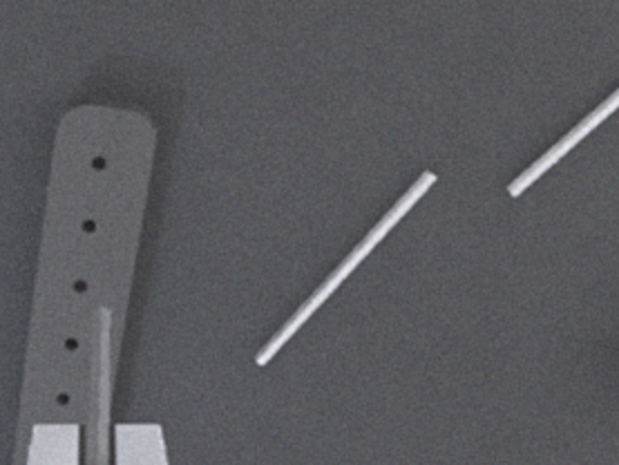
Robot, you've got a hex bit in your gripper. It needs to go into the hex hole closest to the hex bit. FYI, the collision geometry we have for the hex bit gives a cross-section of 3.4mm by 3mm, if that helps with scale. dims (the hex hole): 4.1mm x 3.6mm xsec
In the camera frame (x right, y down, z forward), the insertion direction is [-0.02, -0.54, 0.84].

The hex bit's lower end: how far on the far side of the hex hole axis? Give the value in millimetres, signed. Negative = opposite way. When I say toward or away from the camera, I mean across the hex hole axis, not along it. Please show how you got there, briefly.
Tip at (101, 314), hex hole at (99, 163)
Gap along the axis ≈ 85.1 mm
Pushed straight in, it lands at (102, 161)
Its miss has a component of 1.9 px to the near side
Scale that way ≈ 3.9 px/mm
Offset = 1.9 / 3.9 = 0.5 mm
Final answer: -0.5
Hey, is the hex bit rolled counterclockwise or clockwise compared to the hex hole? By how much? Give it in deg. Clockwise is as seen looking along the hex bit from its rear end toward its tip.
Unclear from this view: somewhere between 4° counterclockwise and 43° counterclockwise. A closer look or another angle would help.
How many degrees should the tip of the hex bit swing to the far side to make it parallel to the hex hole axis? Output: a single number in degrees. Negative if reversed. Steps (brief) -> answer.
Tip at (101, 314)
30 mm back along its center line: (99, 396)
If it were straight, that would be at (101, 397)
The difference has a component of 1.8 px to the near side
At about 5.6 px/mm, that's 1.8 / 5.6 = 0.3 mm
Its rear end leans asin(0.3 / 30) = 1° that way, so its tip points to the far side
Final answer: -1
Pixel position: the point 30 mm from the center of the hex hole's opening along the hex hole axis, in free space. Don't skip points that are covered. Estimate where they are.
(98, 207)
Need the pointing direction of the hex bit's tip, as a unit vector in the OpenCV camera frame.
[-0.01, -0.53, 0.85]
